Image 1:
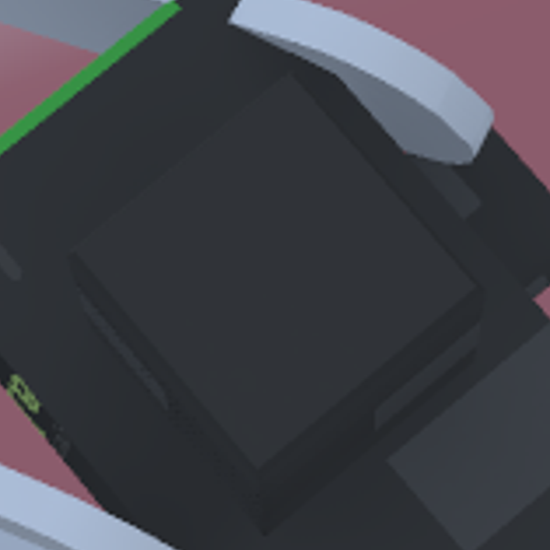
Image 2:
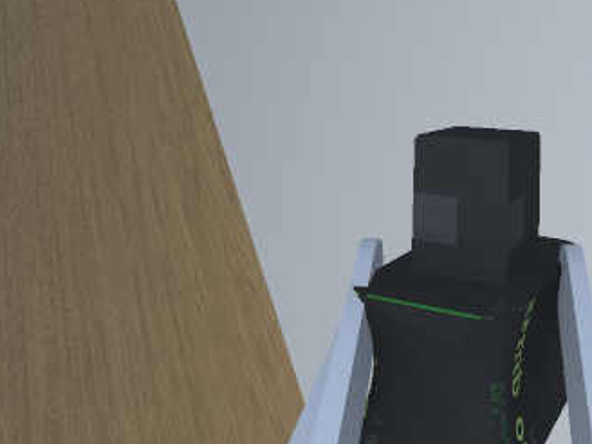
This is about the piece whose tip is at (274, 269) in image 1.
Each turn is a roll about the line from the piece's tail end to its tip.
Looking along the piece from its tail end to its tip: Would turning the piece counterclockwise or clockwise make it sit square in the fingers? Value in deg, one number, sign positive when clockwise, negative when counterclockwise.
23
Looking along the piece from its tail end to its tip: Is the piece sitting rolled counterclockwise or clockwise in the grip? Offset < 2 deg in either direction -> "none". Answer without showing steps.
counterclockwise
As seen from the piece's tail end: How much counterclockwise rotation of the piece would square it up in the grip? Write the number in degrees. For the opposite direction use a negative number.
-23
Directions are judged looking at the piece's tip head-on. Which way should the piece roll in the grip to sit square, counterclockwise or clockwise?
counterclockwise
